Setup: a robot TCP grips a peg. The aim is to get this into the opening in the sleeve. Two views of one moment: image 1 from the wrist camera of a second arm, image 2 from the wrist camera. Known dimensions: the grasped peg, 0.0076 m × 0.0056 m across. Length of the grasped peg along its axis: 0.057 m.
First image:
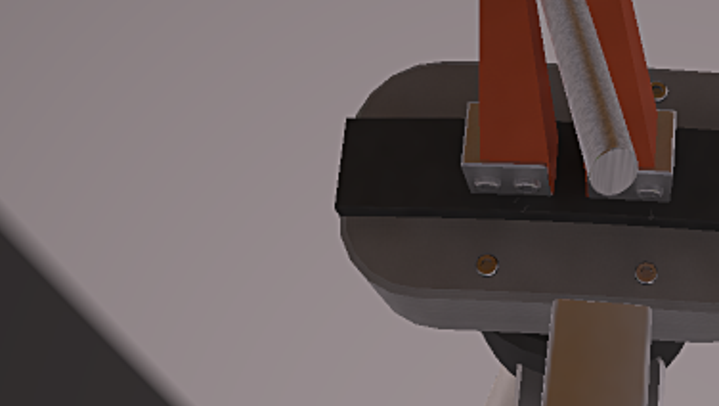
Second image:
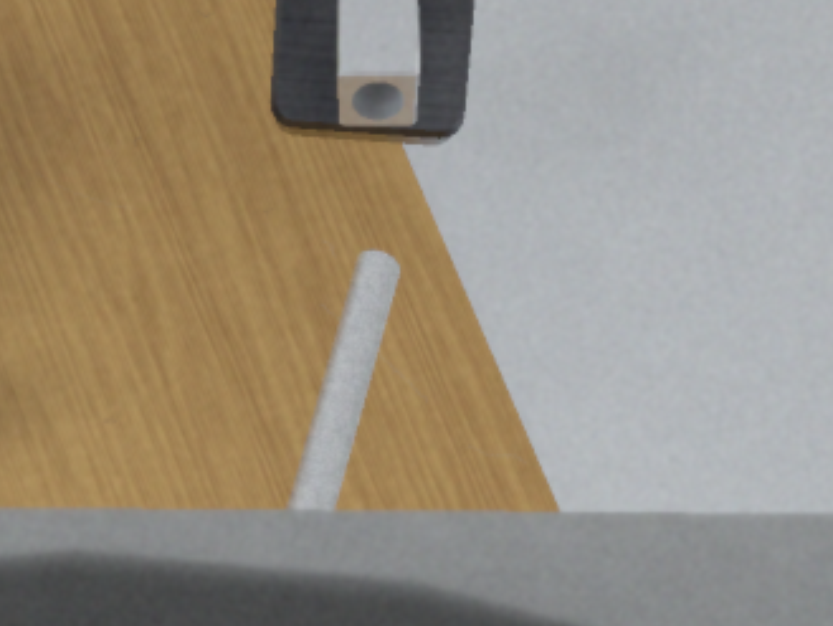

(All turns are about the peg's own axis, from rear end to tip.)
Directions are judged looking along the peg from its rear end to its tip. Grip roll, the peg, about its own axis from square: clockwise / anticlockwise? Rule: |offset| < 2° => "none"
anticlockwise

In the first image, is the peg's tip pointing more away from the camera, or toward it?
toward
